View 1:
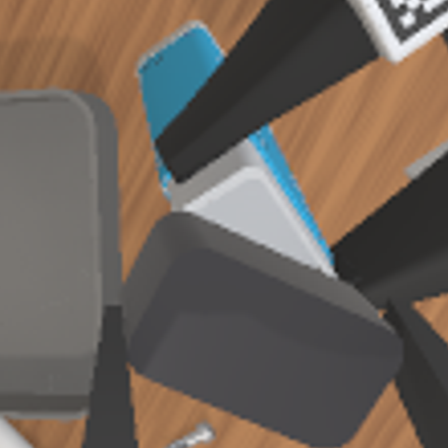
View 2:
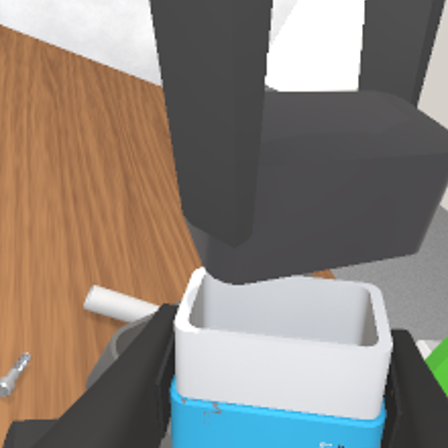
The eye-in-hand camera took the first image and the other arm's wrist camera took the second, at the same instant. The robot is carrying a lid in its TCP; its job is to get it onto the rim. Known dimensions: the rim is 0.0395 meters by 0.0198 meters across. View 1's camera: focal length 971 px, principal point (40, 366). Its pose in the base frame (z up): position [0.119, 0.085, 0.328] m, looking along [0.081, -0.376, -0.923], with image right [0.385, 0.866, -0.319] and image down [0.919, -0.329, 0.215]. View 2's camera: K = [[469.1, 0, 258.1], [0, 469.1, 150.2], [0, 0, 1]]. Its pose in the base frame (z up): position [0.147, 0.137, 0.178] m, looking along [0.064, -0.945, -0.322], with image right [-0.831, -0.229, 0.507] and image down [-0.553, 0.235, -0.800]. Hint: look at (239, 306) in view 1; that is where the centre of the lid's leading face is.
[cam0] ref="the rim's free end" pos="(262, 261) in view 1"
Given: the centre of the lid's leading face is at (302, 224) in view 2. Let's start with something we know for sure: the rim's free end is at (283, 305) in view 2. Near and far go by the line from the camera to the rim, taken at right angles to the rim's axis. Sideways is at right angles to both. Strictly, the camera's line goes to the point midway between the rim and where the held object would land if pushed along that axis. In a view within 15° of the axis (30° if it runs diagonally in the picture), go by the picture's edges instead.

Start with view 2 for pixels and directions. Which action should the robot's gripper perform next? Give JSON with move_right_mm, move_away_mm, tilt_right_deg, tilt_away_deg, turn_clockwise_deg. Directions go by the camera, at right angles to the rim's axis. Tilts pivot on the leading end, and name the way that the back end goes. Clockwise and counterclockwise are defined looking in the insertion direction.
{"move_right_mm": -2.4, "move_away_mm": -6.5, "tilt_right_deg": -8, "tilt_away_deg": 8, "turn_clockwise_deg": 28}
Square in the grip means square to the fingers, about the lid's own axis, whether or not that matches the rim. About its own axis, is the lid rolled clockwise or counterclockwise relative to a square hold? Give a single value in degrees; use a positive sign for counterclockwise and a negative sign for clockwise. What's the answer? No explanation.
-26
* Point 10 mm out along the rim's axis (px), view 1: (271, 286)
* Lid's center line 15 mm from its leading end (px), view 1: (256, 336)
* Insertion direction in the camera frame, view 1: [0.01, -0.57, 0.82]
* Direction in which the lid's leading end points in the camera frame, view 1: [-0.01, -0.41, 0.91]
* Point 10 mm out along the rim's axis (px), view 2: (287, 261)
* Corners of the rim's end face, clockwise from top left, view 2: (195, 265), (379, 284), (395, 355), (170, 329)
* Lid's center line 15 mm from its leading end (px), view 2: (320, 159)
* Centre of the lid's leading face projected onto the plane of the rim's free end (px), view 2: (297, 285)
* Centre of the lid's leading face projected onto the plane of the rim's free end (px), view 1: (228, 269)
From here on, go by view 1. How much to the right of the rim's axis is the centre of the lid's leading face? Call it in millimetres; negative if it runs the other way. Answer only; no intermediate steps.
-6.9
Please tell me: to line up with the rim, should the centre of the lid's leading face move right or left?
Right
